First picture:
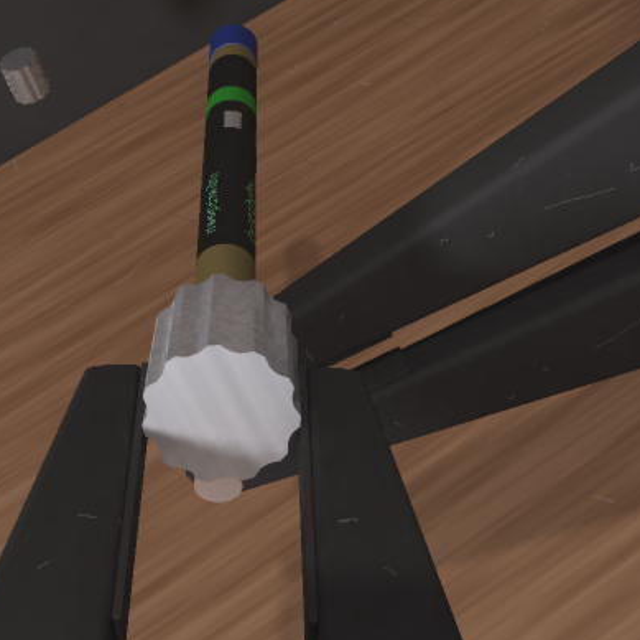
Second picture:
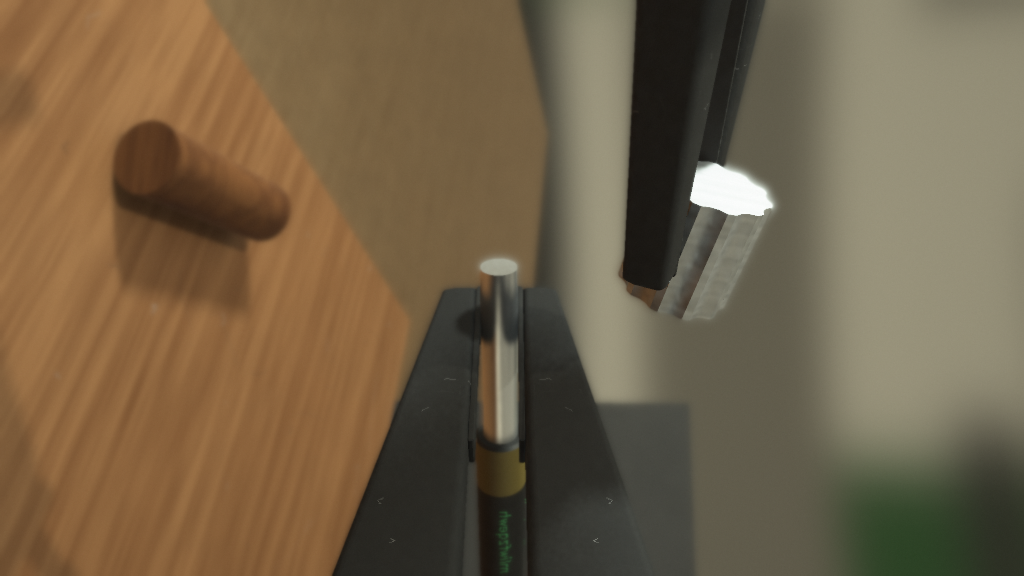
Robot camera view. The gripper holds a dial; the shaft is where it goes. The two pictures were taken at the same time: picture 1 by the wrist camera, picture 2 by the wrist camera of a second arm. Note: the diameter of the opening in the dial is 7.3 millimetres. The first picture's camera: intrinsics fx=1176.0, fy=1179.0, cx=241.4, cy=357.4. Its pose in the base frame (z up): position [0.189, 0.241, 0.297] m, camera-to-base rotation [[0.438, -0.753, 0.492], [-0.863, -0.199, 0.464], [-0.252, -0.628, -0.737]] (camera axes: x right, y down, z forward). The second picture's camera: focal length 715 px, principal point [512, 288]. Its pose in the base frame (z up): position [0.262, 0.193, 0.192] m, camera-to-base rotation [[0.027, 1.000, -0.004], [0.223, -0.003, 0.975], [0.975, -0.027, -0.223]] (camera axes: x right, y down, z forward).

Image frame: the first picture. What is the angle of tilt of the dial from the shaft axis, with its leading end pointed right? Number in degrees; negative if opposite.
1

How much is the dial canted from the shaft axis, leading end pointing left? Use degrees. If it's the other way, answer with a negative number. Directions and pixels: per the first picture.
-1

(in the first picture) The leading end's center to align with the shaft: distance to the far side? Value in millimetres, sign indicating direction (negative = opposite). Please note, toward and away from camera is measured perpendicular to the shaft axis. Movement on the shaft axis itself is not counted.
31.4

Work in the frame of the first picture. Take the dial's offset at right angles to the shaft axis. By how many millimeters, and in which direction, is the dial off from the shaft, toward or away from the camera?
31.4 mm toward the camera

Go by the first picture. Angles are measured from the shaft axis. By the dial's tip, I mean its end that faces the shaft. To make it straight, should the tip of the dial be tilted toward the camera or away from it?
The tip should be tilted 14° toward the camera.

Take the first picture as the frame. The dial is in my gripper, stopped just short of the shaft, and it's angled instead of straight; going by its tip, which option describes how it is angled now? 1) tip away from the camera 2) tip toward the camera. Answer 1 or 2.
1
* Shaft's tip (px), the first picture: [218, 486]
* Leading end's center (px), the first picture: [225, 339]
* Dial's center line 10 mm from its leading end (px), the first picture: [222, 378]
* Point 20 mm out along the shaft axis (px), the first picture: [214, 600]
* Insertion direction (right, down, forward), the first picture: [0.01, -0.67, 0.74]
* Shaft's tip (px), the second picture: [498, 266]
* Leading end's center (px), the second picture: [671, 286]
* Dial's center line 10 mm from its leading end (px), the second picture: [693, 233]
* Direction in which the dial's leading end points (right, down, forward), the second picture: [-0.21, 0.80, 0.55]
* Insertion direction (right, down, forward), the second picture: [0.00, 0.88, 0.48]
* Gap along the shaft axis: 3.8 mm
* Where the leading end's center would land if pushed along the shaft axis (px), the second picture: [668, 307]
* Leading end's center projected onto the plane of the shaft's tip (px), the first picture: [225, 319]

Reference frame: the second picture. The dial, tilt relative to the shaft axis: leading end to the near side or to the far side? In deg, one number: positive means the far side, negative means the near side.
4

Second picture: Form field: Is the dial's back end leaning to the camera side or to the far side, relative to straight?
The back end leans 4° to the camera side.

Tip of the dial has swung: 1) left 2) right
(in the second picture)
1

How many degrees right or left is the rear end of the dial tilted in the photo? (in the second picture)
13° right.
